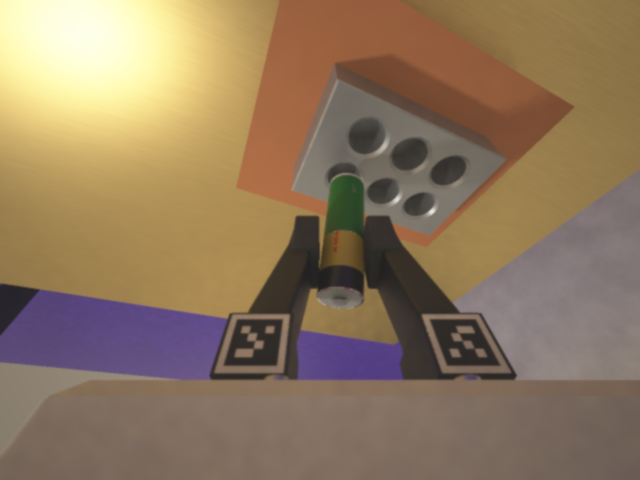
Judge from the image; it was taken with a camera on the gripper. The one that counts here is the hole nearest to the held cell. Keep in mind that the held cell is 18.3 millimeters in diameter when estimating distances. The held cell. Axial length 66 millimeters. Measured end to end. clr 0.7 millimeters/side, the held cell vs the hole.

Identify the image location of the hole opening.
(344, 179)

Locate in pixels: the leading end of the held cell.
(346, 186)

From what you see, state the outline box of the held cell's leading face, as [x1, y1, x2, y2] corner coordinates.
[329, 172, 364, 198]

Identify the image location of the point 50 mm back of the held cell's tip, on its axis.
(342, 265)

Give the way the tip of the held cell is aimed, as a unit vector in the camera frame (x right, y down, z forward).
[0.10, -0.77, 0.63]

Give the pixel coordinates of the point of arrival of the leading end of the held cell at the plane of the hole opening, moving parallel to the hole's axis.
(345, 170)

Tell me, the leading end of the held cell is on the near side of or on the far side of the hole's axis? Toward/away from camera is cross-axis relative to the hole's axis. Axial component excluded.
near side

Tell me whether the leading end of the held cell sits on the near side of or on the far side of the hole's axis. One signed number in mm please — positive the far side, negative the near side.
-6.1

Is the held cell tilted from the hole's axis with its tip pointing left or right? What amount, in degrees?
right, 7°

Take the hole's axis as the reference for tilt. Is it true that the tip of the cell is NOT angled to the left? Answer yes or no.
yes

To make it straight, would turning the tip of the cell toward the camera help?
No
